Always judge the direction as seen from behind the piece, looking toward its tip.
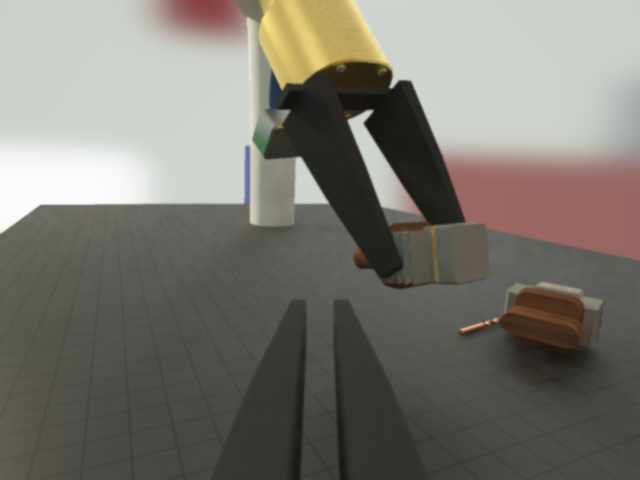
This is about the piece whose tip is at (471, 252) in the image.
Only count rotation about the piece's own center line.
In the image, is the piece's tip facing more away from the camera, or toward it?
toward

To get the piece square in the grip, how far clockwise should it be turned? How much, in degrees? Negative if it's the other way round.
6
